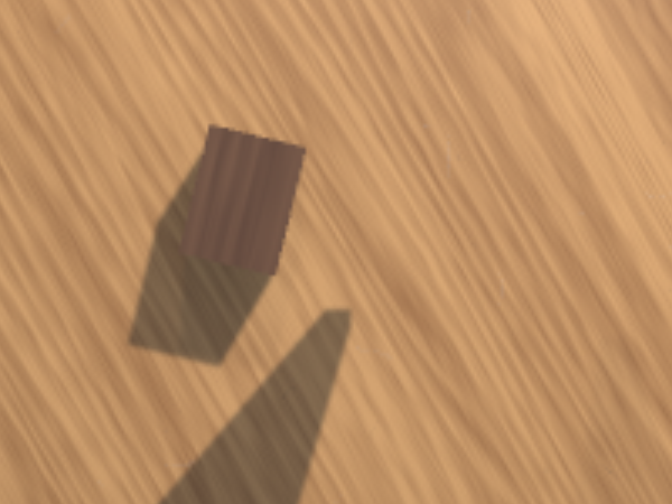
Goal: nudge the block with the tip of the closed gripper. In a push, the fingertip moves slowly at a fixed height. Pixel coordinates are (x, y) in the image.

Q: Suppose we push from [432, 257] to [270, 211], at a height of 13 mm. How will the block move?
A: It slides along with almost no turn.
